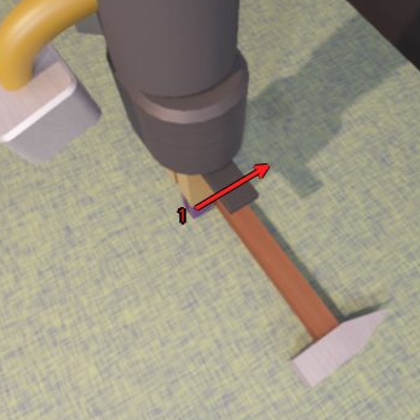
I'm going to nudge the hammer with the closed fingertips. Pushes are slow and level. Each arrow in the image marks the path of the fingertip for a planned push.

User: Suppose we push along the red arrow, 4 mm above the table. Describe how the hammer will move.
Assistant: It slides, and turns clockwise by about 25° (seen from above).
